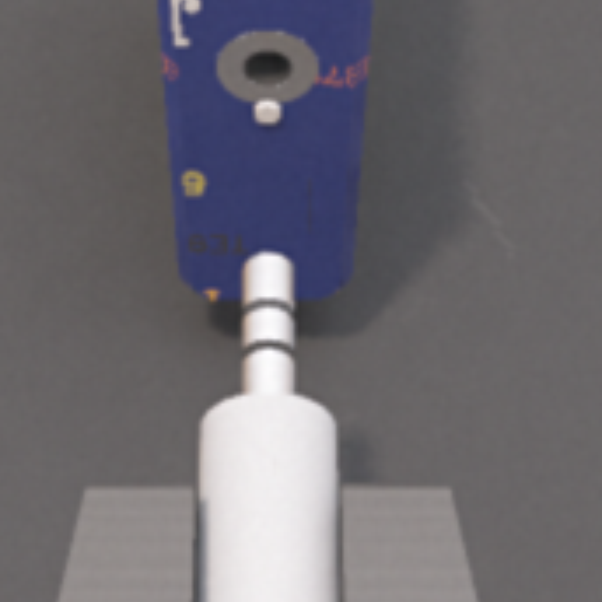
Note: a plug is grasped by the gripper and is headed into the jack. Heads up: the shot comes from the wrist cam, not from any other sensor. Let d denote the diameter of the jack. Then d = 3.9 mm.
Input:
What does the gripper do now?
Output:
It's lined up and straight, so guide it straight in.
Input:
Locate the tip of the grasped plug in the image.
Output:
(268, 264)
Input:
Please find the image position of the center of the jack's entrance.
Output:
(267, 68)
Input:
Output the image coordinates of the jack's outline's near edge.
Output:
(267, 49)
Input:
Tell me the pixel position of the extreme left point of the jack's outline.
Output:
(242, 67)
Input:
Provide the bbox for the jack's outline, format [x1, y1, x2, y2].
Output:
[242, 50, 292, 85]
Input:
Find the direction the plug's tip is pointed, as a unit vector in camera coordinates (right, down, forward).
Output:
[-0.01, -0.87, 0.49]
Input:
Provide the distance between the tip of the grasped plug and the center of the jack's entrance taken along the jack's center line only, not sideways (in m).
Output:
0.0189
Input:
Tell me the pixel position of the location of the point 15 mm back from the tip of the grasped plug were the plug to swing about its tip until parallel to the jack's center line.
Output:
(268, 443)
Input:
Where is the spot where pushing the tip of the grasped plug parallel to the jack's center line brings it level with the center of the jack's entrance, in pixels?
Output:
(268, 67)
